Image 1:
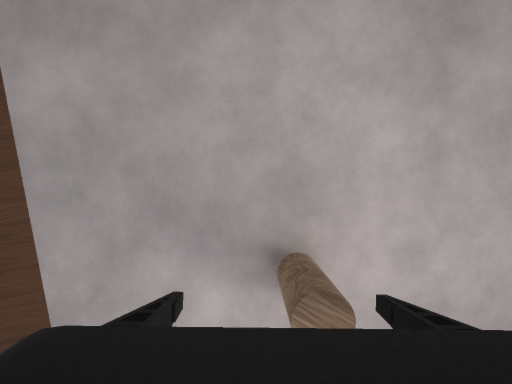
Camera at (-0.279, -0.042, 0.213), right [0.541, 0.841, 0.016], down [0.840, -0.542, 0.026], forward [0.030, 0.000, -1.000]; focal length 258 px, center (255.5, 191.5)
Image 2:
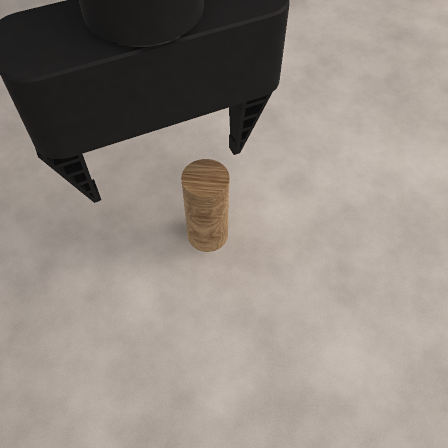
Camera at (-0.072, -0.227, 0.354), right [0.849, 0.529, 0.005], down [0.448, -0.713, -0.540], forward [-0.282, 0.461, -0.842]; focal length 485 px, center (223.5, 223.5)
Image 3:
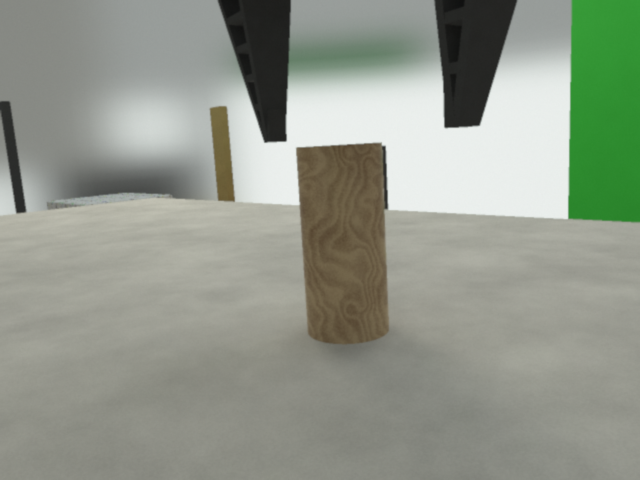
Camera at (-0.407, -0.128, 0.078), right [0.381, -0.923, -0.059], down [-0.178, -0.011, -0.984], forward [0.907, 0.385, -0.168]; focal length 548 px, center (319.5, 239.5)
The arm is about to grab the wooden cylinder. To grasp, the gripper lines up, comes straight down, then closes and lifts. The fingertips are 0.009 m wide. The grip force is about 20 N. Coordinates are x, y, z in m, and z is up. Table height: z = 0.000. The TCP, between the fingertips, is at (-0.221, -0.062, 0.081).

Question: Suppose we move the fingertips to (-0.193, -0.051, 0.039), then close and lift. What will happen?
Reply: It's held firmly, and lifts cleanly.

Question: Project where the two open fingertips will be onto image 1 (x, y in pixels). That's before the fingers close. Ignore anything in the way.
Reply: (235, 298) and (380, 300)
